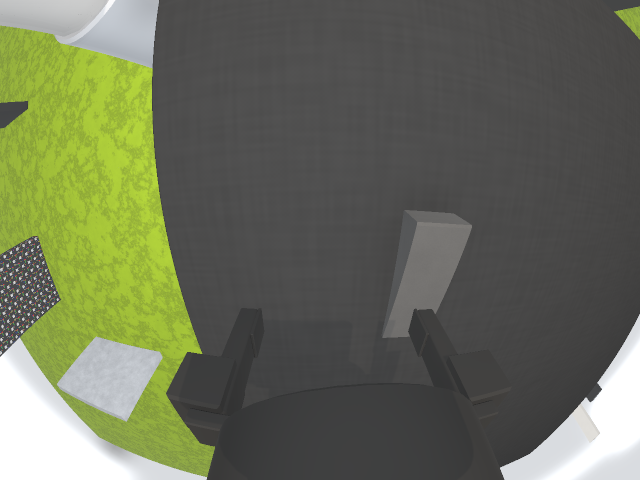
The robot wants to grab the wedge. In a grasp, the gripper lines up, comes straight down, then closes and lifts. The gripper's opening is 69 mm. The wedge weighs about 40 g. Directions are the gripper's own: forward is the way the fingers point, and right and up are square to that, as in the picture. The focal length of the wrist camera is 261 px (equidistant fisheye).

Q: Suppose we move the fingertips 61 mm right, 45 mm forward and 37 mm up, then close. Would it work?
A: Yes.

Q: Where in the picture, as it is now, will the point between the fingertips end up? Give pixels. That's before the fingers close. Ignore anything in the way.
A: [438, 219]

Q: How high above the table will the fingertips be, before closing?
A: 8 mm
